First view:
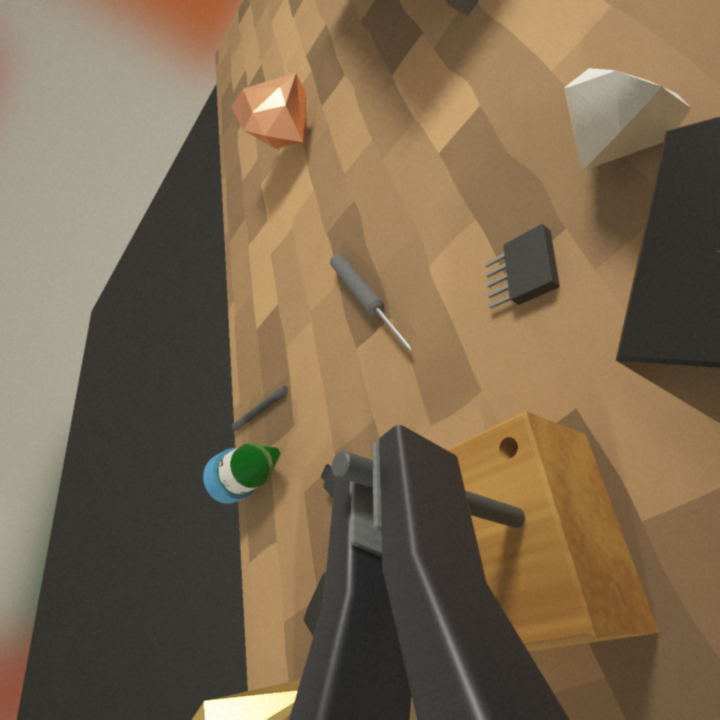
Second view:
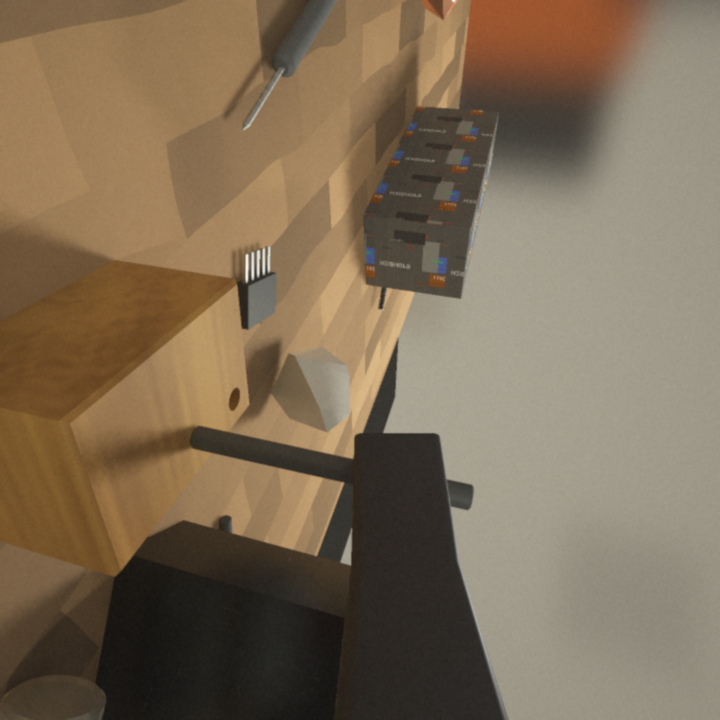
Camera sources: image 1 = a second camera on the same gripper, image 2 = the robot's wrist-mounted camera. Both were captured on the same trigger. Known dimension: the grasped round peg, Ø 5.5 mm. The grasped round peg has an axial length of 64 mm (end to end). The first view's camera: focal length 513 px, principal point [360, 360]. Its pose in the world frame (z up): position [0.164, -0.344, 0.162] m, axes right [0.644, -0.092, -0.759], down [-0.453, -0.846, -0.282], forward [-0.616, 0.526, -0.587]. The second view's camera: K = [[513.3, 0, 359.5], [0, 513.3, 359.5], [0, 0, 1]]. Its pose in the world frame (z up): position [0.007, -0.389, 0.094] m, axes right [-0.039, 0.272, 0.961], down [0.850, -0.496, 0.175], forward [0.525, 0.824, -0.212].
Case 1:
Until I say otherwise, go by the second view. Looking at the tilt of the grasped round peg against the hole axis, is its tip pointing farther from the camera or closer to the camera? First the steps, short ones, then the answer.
If it were straight, the grasped round peg would be seen about 62° from end-on
It's seen about 66° from end-on
Its tail end leans 66 - 62 = 4° farther from the camera, so its tip points closer to the camera
=> closer
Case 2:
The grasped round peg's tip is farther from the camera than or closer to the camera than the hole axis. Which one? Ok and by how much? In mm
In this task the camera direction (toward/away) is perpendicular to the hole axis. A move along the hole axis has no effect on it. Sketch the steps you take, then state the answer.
The second view: tip at [195, 436], hole at [234, 399]
The first view: tip at [516, 517], hole at [508, 447]
Let g be the gap along the axis, d the offset away from the second view's camera, and s the offset downward in the second view
s ≈ 11.0 mm
In the second view it looks -6.7 mm out along the axis: 0.91 g + 0.42 d - 0.02 s = -6.7
In the first view it looks 17.5 mm across the axis (down is positive): -0.99 d + 0.13 s = 17.5
Solving: g = 0.4 mm, d = -16.2 mm
=> 16.2 mm closer
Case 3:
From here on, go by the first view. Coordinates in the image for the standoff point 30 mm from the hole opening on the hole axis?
[438, 426]
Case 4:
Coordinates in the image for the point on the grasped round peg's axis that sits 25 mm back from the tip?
[459, 500]
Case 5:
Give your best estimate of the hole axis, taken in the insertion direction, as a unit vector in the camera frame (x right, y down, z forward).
[0.76, 0.28, 0.59]
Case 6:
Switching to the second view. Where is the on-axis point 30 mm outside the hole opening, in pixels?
[342, 421]
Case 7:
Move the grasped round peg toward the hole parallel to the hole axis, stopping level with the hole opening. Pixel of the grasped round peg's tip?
[193, 436]
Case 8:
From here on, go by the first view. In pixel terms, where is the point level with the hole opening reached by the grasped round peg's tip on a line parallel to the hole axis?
[517, 517]
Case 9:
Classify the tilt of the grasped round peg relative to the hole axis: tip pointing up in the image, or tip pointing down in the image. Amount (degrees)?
4° down
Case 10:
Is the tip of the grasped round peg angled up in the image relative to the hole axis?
no
